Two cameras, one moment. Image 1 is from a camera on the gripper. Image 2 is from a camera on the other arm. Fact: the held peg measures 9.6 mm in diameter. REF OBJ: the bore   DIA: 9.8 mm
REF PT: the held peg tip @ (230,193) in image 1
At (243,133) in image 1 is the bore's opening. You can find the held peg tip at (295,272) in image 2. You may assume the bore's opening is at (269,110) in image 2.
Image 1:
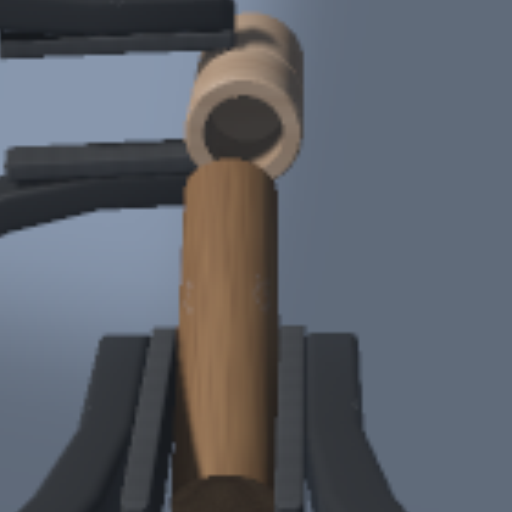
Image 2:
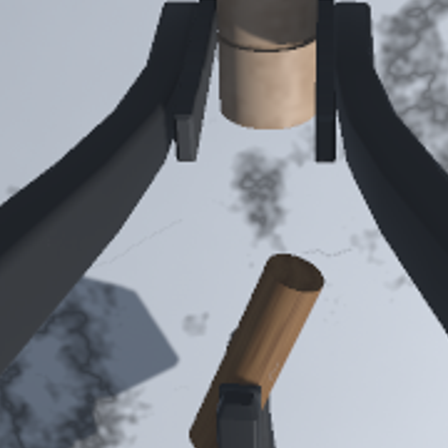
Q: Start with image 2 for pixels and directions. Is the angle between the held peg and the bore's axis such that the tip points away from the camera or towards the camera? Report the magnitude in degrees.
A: Towards, 3°
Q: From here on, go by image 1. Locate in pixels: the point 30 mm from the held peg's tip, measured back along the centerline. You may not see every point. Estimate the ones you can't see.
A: (227,421)
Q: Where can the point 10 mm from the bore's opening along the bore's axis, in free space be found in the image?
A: (240,163)
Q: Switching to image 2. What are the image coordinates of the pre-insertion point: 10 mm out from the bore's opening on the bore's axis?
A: (270,170)
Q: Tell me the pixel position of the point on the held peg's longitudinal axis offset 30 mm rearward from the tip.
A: (232,404)
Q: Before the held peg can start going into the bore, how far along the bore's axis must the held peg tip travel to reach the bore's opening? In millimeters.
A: 27.9 mm
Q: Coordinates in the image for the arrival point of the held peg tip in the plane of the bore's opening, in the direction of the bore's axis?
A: (294,110)
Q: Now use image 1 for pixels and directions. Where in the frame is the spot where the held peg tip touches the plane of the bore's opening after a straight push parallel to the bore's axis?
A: (241,105)
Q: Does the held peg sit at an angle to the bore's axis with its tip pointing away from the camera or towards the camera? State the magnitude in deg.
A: Towards, 21°
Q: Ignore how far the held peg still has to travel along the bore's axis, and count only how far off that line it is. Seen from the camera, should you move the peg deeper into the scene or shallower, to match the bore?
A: Deeper
